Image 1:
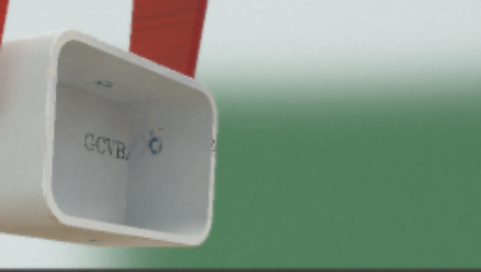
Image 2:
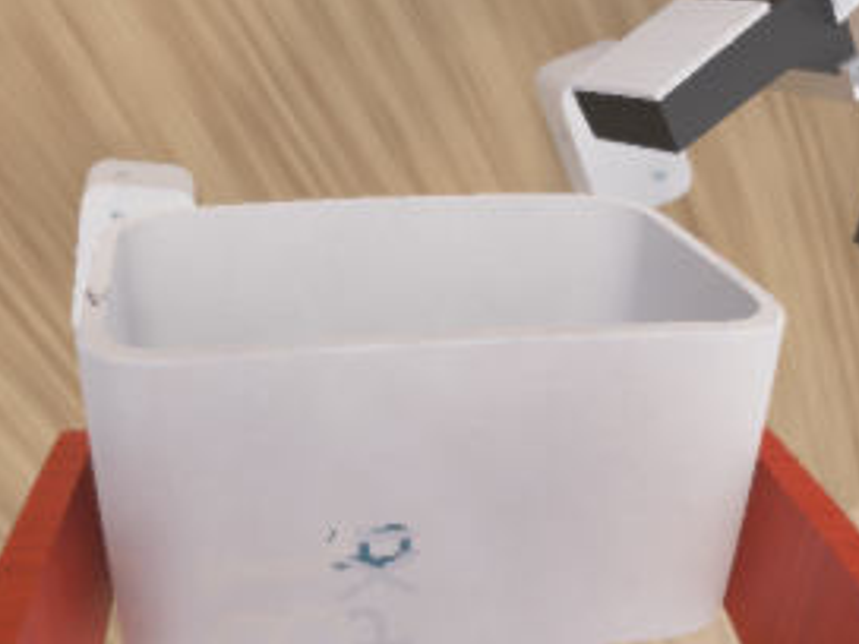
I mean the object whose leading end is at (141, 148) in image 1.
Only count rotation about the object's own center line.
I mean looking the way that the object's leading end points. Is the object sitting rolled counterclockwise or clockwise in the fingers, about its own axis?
clockwise
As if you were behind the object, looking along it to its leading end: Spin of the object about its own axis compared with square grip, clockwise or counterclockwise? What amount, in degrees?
clockwise, 6 degrees
